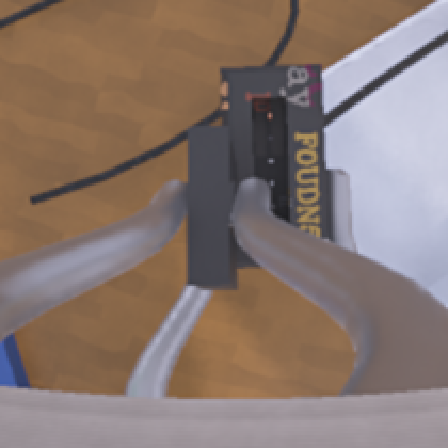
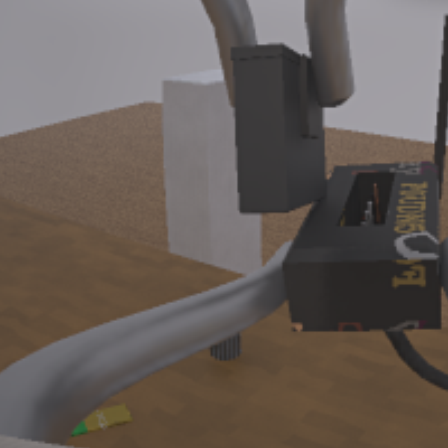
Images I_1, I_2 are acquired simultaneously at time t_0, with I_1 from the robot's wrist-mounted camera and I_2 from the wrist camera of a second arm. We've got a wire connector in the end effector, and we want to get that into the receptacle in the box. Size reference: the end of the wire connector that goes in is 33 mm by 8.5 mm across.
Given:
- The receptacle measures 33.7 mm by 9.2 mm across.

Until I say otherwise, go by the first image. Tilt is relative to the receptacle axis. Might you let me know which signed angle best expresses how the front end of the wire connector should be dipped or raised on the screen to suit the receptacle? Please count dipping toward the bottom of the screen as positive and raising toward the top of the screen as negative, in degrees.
-15.5°
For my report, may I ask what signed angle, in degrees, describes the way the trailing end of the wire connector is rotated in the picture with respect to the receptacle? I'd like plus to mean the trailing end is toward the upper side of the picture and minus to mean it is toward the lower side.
+15.5°
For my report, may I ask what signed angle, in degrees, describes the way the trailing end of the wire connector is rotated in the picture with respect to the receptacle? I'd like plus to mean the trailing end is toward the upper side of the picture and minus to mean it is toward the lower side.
+15.5°
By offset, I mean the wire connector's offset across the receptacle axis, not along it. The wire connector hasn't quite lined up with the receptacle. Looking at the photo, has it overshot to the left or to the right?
It has overshot to the left.
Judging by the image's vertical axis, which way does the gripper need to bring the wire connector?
Up
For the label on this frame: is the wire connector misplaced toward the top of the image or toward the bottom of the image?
Bottom
